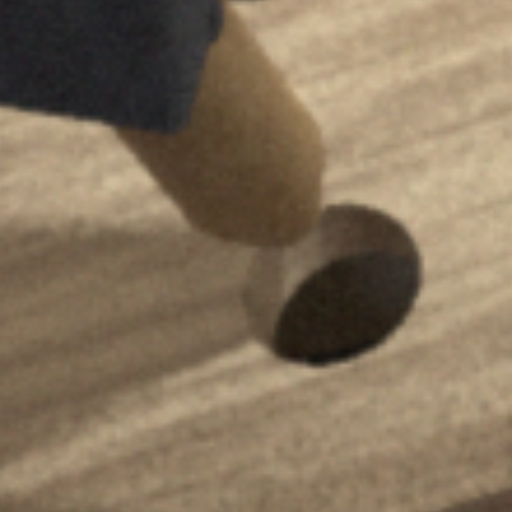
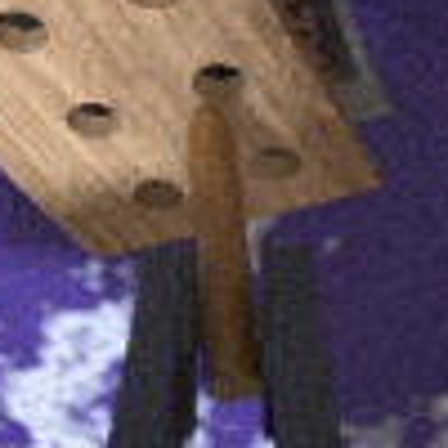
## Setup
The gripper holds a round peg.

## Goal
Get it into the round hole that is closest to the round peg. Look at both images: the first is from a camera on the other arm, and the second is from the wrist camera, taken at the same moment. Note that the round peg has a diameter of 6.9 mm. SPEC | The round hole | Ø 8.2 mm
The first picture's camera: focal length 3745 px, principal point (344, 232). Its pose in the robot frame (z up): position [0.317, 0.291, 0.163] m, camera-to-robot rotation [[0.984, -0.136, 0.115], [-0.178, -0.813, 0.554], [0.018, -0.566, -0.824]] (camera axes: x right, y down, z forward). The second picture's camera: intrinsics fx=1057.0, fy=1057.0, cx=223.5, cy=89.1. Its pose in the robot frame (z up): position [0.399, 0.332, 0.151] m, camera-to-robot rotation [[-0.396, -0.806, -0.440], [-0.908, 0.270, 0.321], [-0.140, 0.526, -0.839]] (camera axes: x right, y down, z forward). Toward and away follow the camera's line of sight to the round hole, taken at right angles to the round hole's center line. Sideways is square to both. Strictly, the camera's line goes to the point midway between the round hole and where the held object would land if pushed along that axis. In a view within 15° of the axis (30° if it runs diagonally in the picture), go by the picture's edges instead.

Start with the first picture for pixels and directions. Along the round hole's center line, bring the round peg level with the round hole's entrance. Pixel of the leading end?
(305, 251)

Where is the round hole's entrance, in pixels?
(331, 284)

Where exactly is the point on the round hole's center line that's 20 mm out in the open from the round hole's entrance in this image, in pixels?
(184, 36)

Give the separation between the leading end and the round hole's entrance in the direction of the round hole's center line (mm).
3.8 mm

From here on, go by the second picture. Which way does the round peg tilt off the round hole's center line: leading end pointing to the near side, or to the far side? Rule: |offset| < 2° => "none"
none

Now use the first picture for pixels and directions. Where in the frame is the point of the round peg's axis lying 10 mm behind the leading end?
(200, 105)

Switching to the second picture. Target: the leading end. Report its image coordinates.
(208, 111)

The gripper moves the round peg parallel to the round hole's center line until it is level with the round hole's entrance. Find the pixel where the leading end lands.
(208, 90)

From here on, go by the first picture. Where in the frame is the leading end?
(279, 208)

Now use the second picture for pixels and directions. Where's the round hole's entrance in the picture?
(219, 83)

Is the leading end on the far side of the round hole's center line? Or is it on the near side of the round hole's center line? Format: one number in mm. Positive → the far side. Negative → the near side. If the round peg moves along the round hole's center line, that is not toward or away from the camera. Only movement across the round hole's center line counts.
1.7

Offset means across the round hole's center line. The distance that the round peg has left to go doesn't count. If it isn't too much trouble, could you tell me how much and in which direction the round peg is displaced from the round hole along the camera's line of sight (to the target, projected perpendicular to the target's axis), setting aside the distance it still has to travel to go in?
1.7 mm away from the camera

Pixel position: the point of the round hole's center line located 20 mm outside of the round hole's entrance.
(217, 200)
